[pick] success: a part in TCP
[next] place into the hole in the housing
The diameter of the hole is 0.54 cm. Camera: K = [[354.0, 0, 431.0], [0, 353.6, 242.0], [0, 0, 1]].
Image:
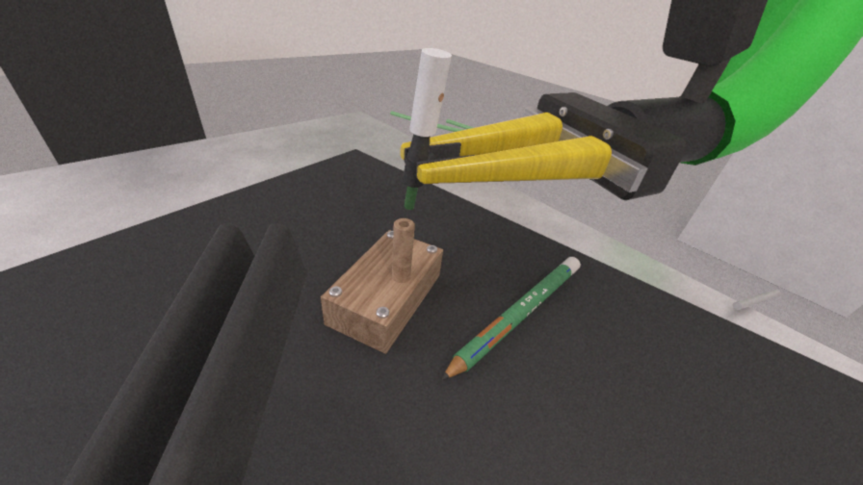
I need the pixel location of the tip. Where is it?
(409, 206)
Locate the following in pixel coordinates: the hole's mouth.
(404, 223)
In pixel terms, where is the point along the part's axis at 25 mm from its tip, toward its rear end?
(417, 162)
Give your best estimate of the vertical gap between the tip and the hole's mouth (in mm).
7.3
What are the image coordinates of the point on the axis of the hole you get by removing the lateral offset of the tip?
(405, 211)
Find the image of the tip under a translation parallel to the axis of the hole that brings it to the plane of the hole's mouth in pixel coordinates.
(408, 218)
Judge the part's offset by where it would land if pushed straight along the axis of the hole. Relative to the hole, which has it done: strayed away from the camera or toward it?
away
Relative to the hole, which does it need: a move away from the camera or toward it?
toward
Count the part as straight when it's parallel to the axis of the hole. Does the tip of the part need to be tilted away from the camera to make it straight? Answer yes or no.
no
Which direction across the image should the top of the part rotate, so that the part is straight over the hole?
Left
